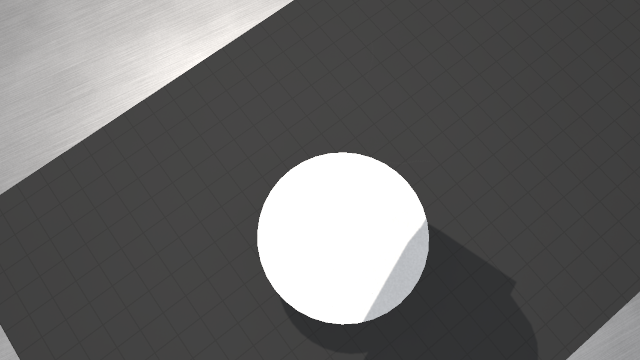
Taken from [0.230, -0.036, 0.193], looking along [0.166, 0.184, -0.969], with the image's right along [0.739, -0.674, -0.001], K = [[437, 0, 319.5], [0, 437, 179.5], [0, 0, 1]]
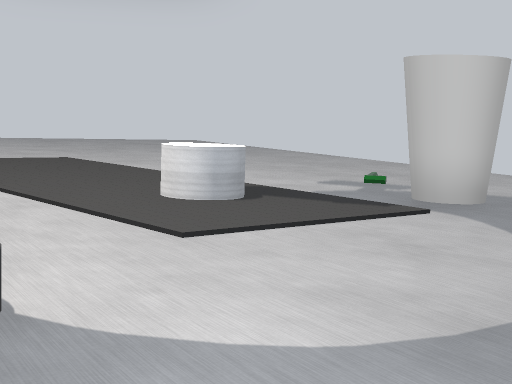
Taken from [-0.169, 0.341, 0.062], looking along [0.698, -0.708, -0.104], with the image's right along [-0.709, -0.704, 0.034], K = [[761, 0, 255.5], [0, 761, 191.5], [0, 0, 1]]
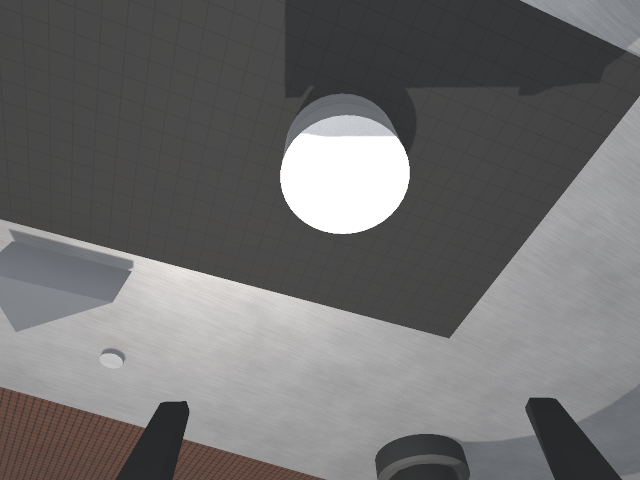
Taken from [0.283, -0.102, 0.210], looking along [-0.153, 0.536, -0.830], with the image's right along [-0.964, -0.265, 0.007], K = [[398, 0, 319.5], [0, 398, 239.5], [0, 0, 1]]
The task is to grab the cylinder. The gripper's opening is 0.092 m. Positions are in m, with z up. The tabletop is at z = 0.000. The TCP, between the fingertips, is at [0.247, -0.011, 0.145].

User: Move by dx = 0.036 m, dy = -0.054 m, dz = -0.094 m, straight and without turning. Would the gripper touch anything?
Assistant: No
